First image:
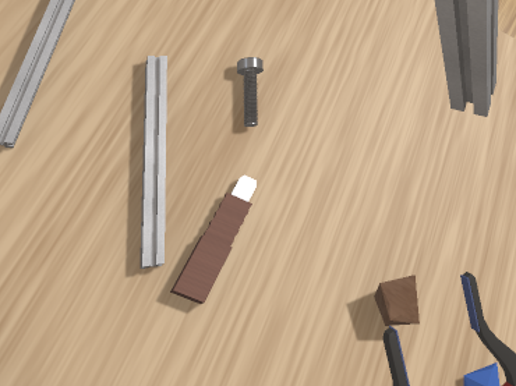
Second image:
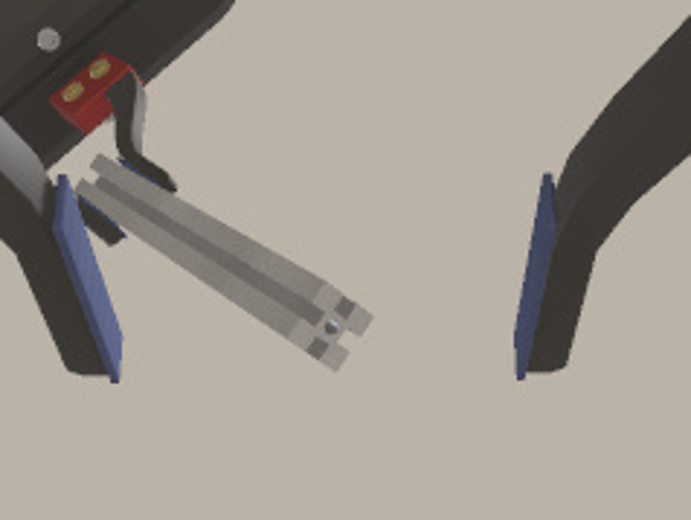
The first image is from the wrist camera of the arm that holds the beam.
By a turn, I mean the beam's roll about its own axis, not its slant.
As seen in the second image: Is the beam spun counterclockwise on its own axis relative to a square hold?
yes
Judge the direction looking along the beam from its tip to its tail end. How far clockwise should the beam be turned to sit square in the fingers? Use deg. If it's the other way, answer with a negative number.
15
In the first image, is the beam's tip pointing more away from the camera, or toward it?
away
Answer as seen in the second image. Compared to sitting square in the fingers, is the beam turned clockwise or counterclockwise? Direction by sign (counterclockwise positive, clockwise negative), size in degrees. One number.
15
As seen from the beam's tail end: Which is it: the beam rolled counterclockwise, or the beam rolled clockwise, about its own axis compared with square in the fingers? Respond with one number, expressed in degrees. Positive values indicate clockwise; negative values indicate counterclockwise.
15
